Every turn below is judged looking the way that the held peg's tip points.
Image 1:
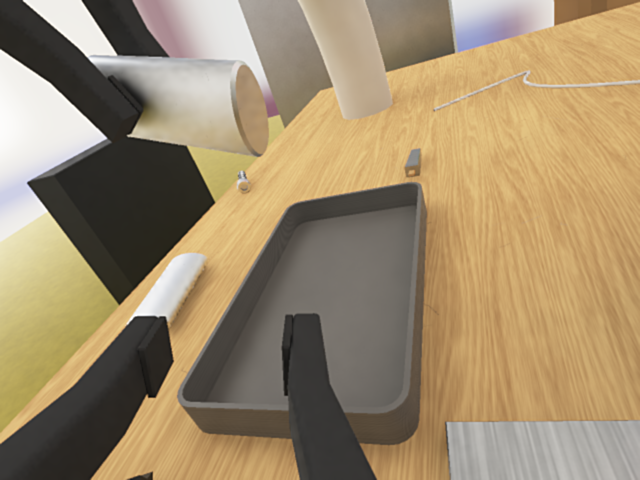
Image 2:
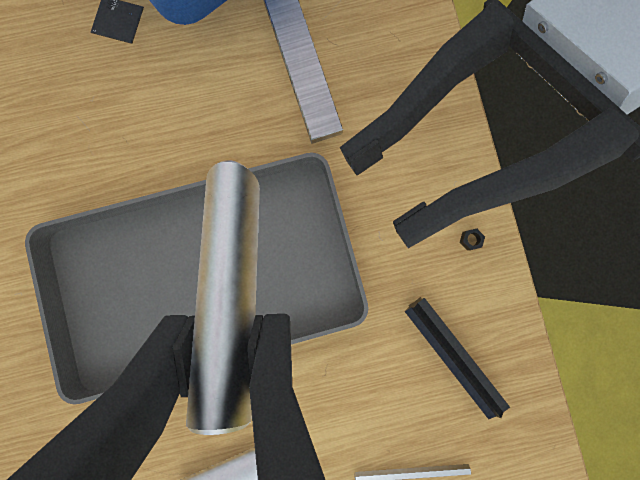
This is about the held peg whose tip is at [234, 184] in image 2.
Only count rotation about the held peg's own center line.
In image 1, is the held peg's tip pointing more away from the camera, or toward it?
Toward
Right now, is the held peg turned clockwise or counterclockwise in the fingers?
Clockwise
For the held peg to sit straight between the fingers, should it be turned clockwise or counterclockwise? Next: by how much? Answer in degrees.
Counterclockwise, 6°
